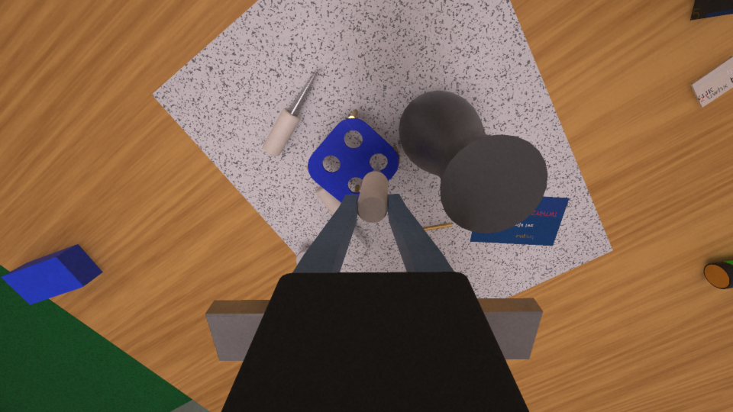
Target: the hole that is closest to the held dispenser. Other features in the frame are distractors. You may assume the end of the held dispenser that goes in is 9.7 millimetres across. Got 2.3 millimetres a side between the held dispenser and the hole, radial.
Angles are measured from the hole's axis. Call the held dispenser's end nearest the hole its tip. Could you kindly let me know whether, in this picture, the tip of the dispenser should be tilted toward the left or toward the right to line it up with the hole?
The tip should be tilted toward the left.
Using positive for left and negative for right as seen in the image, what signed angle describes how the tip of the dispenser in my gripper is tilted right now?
-2.4°
